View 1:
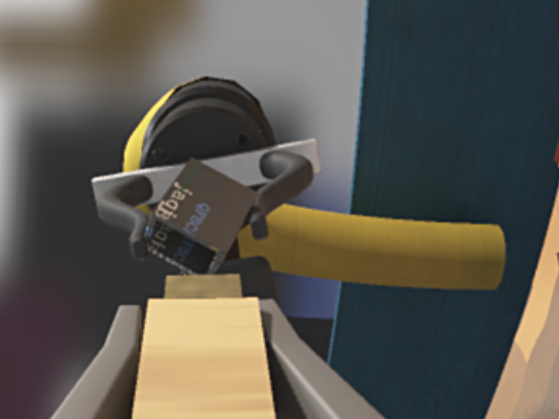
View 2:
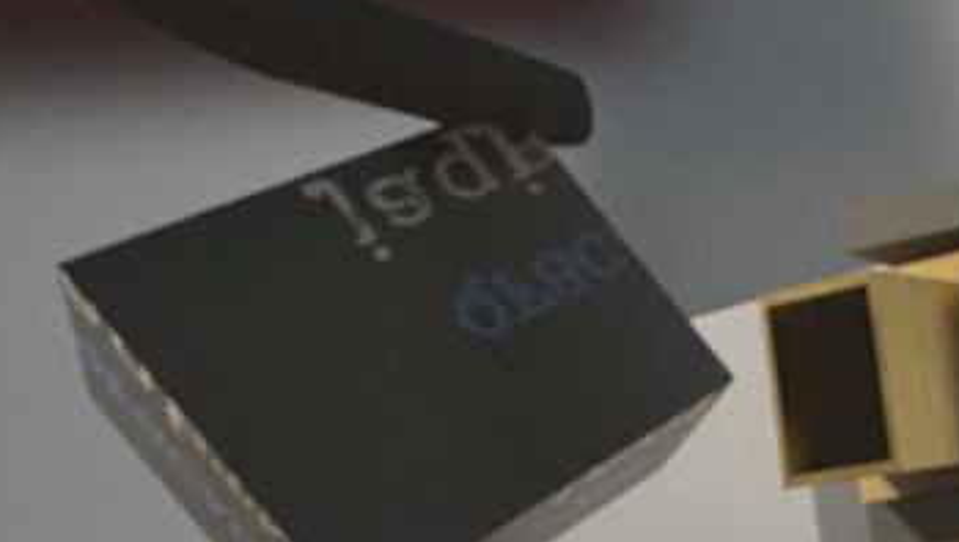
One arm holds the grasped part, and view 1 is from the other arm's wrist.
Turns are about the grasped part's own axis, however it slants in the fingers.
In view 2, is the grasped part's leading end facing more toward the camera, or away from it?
away

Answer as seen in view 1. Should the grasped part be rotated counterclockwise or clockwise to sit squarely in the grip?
counterclockwise

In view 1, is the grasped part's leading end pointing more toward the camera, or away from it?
toward

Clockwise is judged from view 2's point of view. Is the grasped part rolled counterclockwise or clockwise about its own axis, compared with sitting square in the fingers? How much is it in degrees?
counterclockwise, 26°
